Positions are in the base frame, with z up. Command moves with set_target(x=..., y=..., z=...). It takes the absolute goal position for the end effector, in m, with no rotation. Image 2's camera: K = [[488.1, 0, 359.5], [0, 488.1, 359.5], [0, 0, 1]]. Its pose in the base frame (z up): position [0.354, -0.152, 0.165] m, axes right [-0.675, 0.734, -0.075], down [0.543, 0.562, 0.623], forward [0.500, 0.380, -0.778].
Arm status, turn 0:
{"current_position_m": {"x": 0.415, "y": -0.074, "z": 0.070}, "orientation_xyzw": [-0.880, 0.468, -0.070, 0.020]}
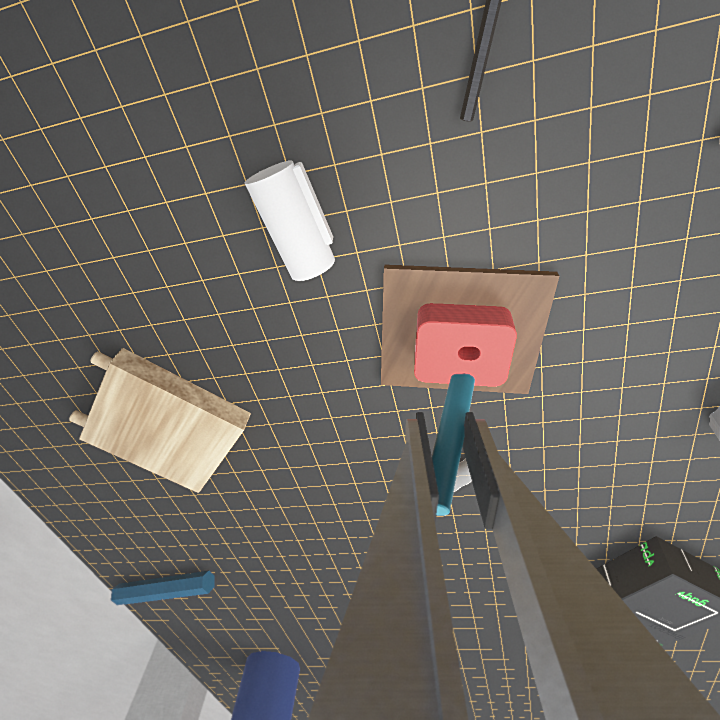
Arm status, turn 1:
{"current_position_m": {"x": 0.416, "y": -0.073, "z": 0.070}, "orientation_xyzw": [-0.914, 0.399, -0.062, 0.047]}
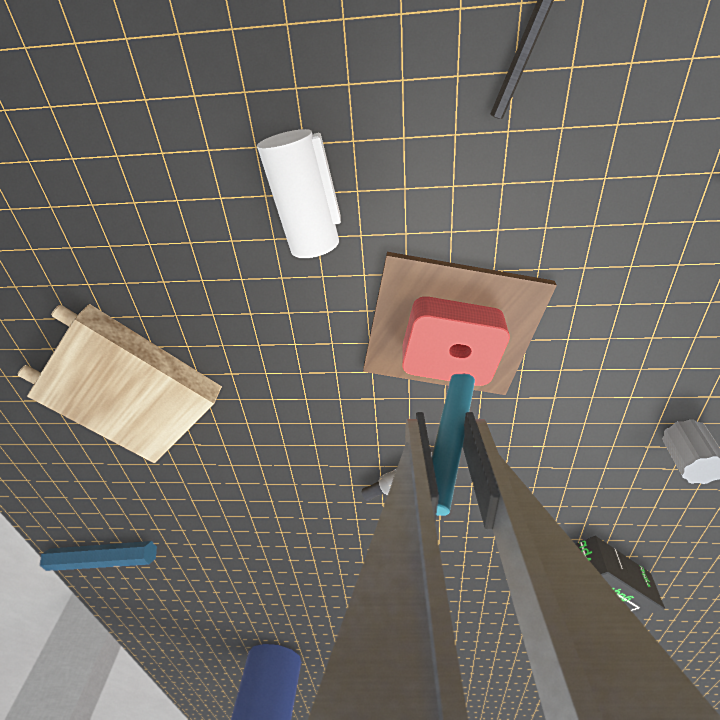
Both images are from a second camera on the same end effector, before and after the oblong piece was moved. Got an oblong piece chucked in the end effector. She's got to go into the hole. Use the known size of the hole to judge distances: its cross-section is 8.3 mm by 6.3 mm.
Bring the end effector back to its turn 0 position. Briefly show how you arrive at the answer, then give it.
Now at {"x": 0.416, "y": -0.073, "z": 0.070}
Move by {"x": -0.001, "y": -0.001, "z": 0.000}
x: 0.416 - 0.001 = 0.415
y: -0.073 - 0.001 = -0.074
z: 0.070 + 0.000 = 0.070
Answer: set_target(x=0.415, y=-0.074, z=0.070)
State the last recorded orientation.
[-0.914, 0.399, -0.062, 0.047]
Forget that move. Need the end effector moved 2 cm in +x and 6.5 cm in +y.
set_target(x=0.436, y=-0.008, z=0.070)
